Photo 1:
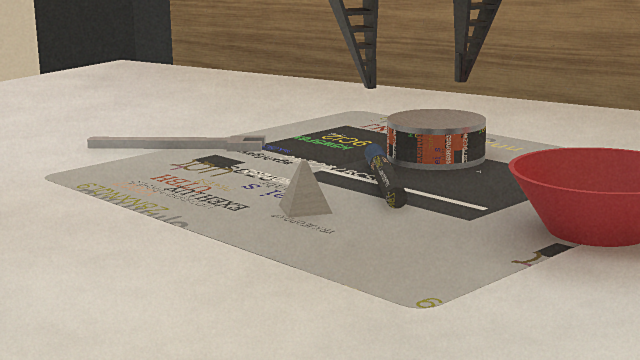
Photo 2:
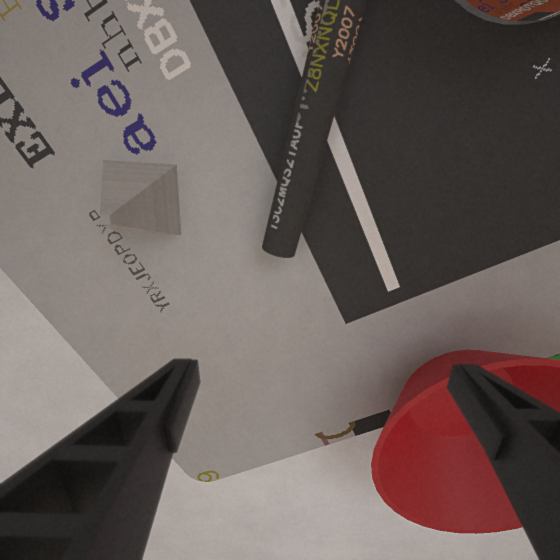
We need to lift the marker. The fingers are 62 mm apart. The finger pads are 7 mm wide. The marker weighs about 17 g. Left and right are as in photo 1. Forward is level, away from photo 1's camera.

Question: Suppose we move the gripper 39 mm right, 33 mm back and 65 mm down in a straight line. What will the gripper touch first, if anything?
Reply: The bowl
